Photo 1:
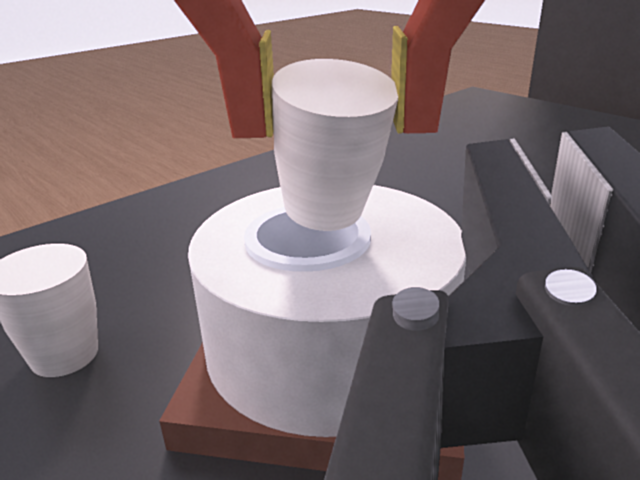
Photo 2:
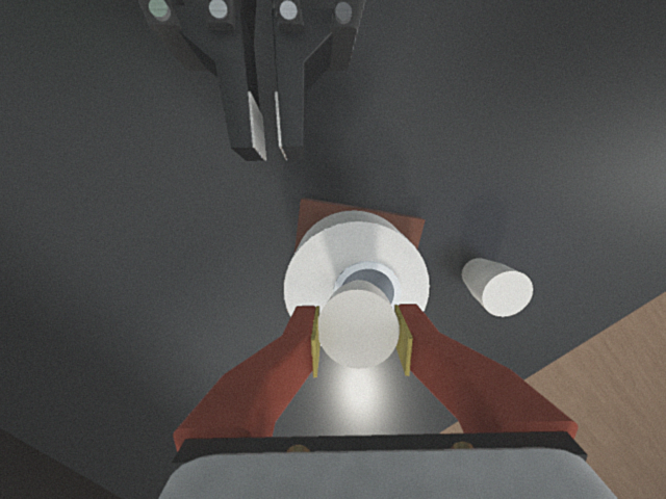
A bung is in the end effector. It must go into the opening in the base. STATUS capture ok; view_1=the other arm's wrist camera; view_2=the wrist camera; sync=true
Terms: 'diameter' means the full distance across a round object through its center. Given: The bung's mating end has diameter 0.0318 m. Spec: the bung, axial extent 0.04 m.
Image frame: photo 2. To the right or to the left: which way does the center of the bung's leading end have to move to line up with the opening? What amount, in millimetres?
right, 5.2 mm
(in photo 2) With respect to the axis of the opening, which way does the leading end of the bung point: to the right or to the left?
right
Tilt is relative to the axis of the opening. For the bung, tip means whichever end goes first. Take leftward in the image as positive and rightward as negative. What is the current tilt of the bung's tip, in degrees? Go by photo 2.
-4°
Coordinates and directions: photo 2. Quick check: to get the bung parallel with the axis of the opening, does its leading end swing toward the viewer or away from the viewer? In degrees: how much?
toward, 13°
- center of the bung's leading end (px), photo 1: (323, 205)
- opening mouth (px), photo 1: (307, 231)
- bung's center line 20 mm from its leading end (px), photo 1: (329, 150)
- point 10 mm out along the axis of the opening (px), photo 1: (306, 203)
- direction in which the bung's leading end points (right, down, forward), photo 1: [-0.08, 0.75, 0.65]
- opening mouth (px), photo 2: (367, 294)
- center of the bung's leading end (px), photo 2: (359, 301)
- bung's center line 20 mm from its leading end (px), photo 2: (358, 313)
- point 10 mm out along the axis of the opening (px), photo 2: (369, 302)
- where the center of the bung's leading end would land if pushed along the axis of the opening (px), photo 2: (358, 294)
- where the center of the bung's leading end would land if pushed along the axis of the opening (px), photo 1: (324, 230)
